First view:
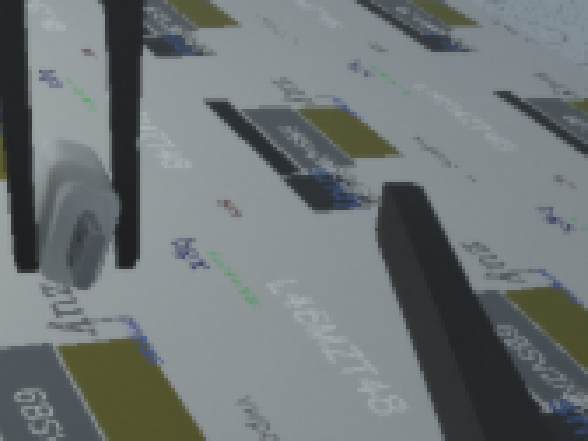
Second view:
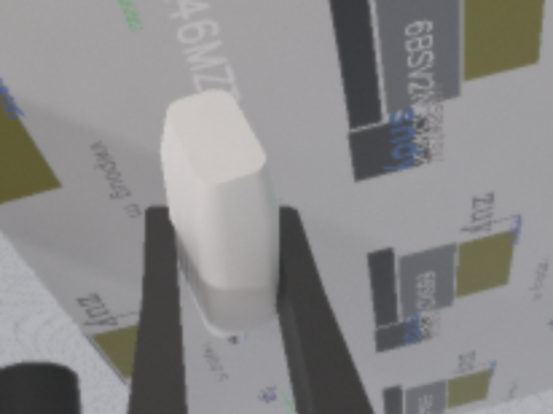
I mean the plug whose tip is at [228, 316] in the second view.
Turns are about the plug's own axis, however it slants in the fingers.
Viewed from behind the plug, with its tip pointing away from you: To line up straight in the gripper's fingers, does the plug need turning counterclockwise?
no
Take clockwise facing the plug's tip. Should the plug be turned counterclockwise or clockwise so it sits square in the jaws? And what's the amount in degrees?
18° counterclockwise
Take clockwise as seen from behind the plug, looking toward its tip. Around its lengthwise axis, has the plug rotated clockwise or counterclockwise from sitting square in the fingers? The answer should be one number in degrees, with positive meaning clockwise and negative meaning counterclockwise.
-18
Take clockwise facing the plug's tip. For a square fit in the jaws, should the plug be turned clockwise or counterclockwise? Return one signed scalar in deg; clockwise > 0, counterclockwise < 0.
-18
